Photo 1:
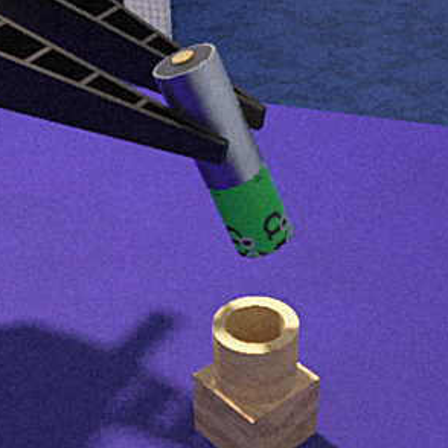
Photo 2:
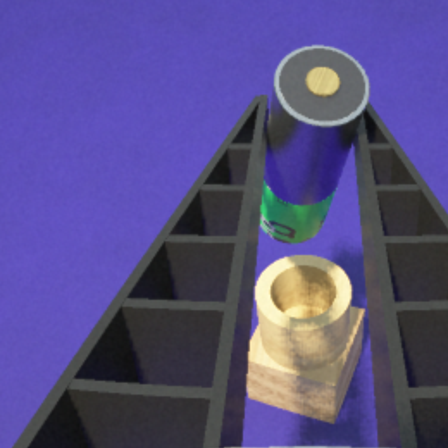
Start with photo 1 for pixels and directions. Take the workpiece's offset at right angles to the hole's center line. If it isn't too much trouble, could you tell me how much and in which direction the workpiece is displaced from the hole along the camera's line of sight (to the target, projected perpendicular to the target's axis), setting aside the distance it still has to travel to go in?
1.6 mm away from the camera

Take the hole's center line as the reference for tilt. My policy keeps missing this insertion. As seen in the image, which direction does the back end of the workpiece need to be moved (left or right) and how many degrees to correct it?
Right, 21 degrees

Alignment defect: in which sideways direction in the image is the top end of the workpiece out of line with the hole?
Left

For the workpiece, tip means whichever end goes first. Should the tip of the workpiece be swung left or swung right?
It should be swung left.

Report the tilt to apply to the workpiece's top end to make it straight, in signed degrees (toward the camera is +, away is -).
+3°

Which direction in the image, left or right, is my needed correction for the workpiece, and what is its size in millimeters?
Left, 3.3 mm

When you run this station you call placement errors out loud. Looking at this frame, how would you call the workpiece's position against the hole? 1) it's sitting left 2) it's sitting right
2

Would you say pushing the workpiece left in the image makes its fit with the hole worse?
No
